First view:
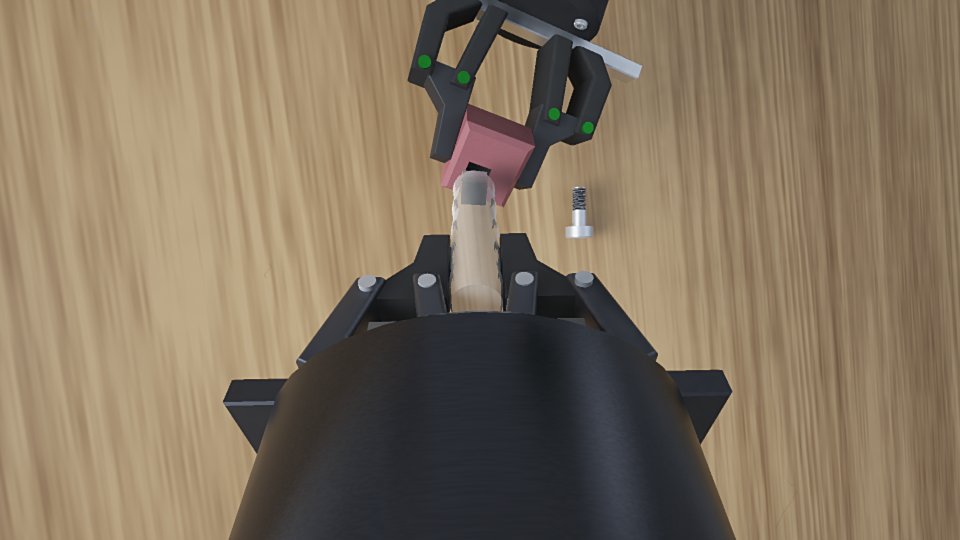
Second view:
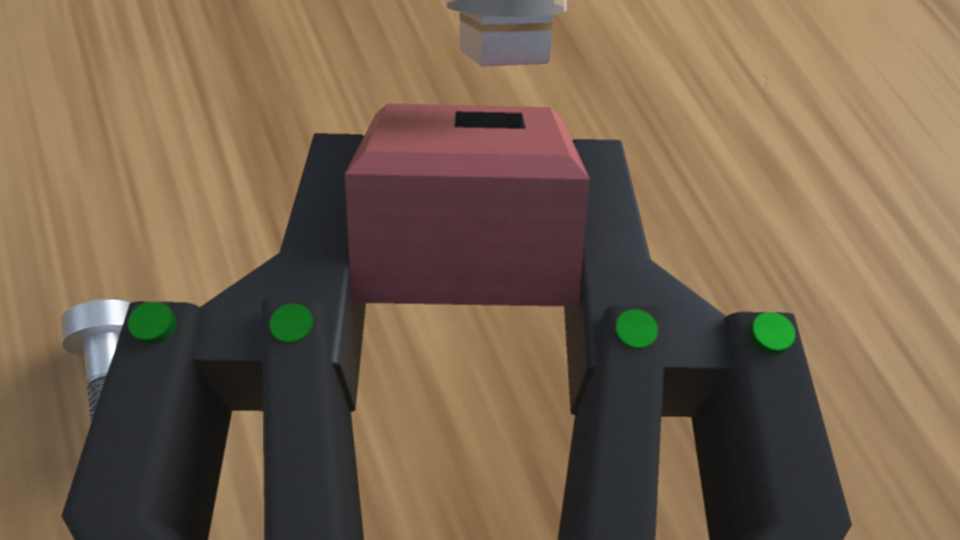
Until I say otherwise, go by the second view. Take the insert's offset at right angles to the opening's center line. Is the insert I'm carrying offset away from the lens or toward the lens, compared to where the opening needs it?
It's offset toward the lens.

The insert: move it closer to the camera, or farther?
Farther

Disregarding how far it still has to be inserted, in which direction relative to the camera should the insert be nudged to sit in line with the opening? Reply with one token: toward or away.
away

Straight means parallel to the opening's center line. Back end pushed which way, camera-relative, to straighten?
Away from the camera.

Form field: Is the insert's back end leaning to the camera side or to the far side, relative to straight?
The back end leans 3° to the camera side.

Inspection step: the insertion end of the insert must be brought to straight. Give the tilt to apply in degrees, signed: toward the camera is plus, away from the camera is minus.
3°

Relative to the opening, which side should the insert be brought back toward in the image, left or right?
Left

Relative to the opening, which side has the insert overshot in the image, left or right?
Right
